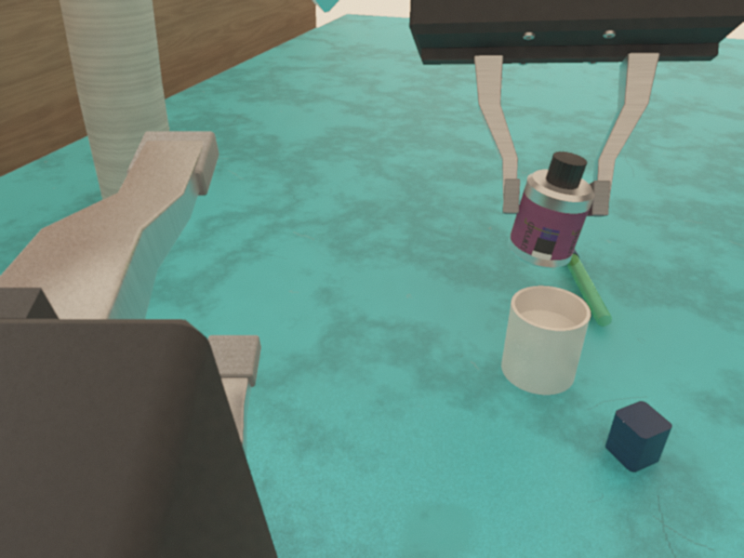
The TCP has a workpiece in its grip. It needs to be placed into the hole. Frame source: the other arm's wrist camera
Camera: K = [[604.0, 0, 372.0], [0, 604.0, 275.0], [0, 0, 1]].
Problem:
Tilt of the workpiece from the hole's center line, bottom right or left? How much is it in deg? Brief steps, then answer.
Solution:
Bottom at (538, 253)
50 mm back along its center line: (569, 160)
If it were straight, that would be at (555, 158)
The difference has a component of 14.5 px right
At about 2.28 px/mm, that's 14.5 / 2.28 = 6.4 mm
Its top leans asin(6.4 / 50) = 7° that way, so its bottom points left
Answer: Left, 7°
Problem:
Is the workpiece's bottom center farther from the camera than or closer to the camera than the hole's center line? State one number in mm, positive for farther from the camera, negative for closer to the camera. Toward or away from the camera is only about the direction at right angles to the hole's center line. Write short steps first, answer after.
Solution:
Bottom at (538, 253), hole at (550, 307)
Gap along the axis ≈ 10.6 mm
Pushed straight in, it lands at (534, 271)
Its miss has a component of 32.5 px farther from the camera
Scale that way ≈ 1.09 px/mm
Offset = 32.5 / 1.09 = 29.8 mm
Answer: 29.8
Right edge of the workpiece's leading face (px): (565, 260)
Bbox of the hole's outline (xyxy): [514, 287, 586, 328]
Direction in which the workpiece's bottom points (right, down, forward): [-0.14, 0.82, 0.55]
